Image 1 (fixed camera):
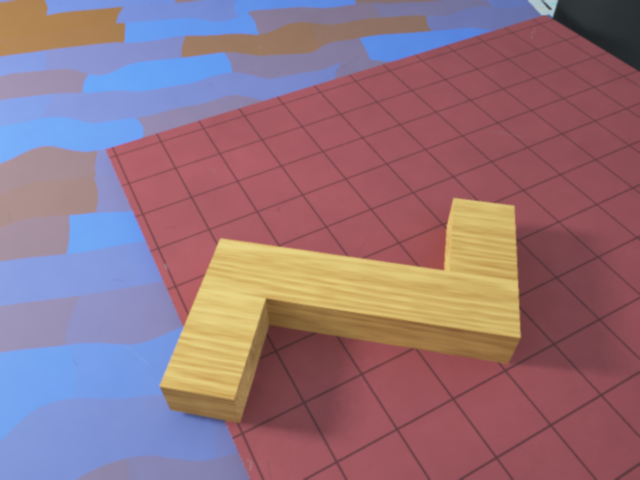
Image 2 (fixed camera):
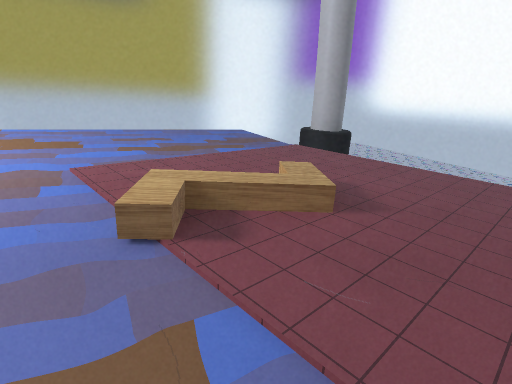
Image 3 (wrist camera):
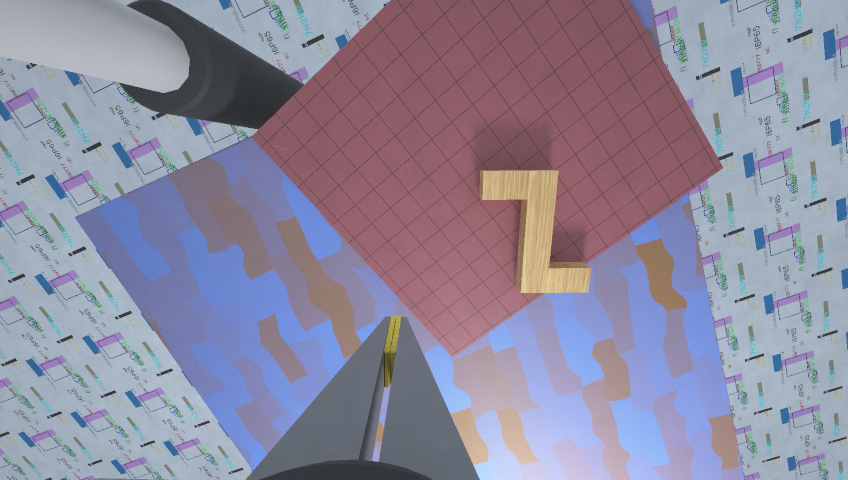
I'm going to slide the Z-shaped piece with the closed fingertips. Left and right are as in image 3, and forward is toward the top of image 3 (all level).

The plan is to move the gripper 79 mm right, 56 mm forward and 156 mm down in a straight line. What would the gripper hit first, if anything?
Nothing
